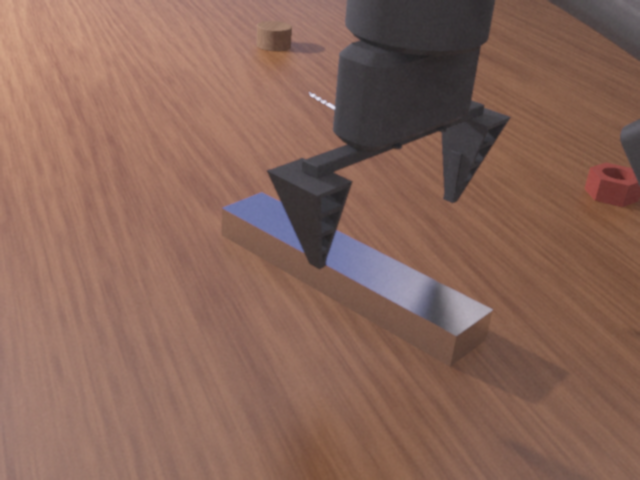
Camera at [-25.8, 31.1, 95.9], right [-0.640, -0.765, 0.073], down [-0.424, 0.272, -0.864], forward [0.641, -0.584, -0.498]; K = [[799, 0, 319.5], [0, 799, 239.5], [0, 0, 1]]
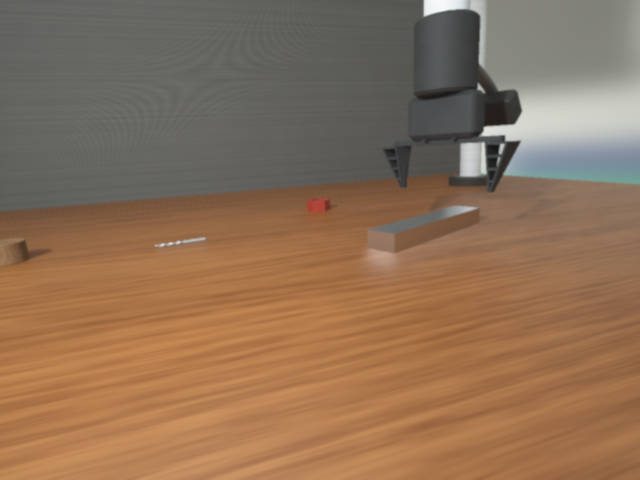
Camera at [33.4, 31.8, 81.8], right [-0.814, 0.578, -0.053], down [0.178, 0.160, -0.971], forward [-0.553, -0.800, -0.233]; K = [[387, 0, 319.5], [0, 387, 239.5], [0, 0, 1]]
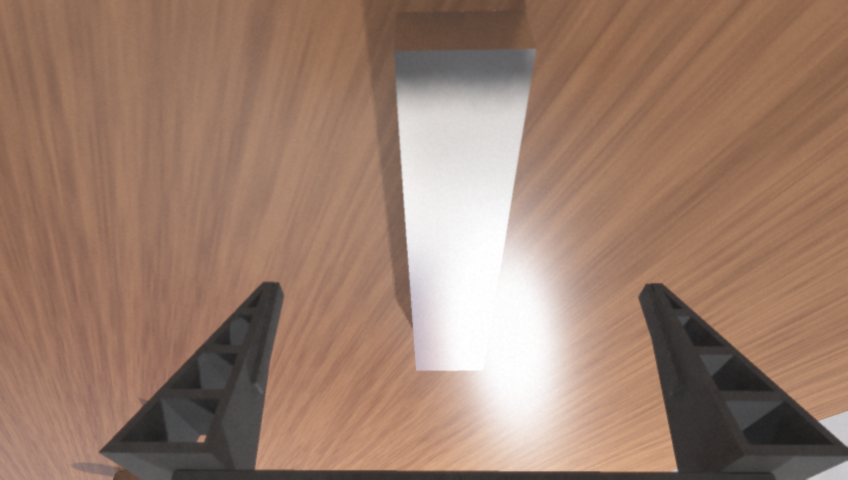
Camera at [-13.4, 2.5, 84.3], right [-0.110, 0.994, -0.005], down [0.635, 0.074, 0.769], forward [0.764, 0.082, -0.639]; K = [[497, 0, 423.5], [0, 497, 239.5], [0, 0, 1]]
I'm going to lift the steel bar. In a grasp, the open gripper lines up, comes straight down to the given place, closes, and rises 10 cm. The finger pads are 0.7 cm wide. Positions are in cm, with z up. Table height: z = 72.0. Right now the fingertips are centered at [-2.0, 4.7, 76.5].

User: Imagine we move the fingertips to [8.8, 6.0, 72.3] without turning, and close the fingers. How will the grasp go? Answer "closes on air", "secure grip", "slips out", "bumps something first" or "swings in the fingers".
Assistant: swings in the fingers

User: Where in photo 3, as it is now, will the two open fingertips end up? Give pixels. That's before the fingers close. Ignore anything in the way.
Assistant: [346, 341] and [546, 341]

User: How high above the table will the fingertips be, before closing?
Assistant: 0.3 cm

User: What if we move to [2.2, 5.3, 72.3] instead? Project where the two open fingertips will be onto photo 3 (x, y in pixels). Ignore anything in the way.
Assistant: [327, 260] and [577, 261]

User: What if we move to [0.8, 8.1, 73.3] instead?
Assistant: [399, 265] and [670, 266]

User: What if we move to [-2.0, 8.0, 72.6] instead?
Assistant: [404, 197] and [703, 198]

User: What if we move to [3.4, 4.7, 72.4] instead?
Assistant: [314, 278] and [556, 278]

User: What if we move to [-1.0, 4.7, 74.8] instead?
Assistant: [295, 261] and [612, 262]

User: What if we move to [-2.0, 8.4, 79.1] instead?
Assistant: [412, 382] and [810, 384]

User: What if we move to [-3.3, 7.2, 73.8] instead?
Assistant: [378, 191] and [714, 192]
